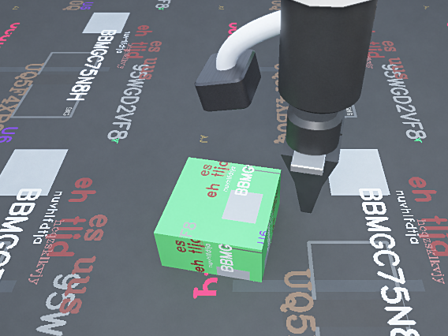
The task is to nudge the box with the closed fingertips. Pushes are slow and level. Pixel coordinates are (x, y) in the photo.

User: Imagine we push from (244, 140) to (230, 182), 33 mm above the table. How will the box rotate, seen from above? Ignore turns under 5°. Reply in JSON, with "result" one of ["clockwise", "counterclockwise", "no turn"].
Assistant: {"result": "no turn"}
